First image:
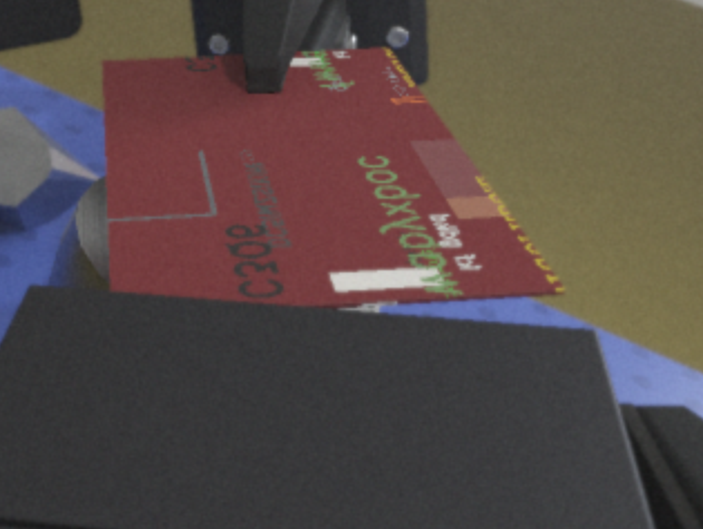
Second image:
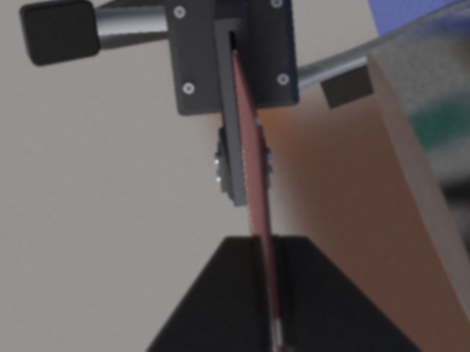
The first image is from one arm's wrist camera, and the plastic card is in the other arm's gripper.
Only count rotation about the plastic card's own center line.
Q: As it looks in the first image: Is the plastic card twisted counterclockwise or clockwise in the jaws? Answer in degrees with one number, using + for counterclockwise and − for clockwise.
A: -5.2
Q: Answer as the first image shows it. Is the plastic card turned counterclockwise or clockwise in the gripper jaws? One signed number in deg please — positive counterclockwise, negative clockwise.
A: -5.2
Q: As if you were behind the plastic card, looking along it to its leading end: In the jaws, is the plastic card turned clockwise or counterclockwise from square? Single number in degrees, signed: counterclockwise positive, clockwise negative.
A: 5.2
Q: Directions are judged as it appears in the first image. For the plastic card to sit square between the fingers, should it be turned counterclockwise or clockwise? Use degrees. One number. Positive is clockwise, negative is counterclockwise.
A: -5.2
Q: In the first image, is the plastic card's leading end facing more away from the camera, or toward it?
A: Toward
